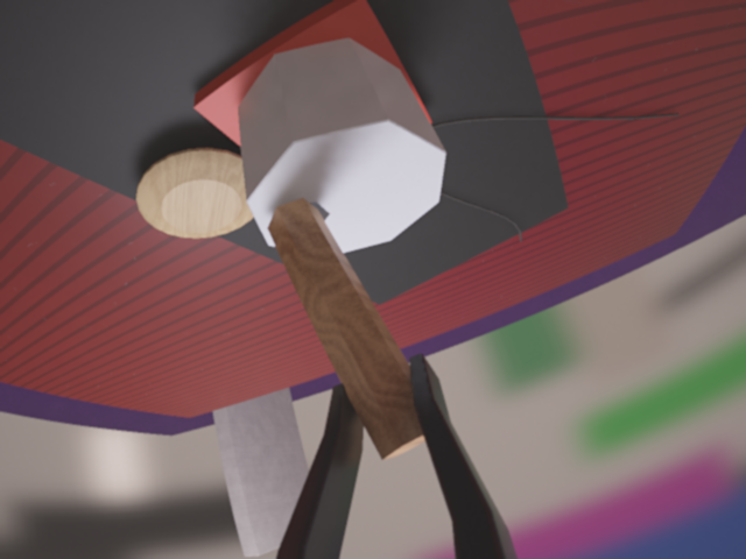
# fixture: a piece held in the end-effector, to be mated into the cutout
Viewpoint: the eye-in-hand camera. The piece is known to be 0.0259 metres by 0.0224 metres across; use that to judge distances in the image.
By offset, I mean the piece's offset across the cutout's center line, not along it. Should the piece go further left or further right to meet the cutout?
right
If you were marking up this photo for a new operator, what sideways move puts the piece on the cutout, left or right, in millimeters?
Right, 5.2 mm
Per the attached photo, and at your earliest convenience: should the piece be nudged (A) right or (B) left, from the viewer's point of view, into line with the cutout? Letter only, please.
A
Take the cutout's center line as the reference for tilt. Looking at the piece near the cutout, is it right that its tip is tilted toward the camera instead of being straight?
No
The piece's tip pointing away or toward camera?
away
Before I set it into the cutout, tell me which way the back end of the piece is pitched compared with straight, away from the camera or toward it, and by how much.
Toward the camera by 5.6°
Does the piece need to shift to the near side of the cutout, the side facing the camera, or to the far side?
far
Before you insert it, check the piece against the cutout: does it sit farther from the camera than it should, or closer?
Closer
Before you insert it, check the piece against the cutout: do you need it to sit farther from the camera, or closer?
Farther
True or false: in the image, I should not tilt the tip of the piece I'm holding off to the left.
True
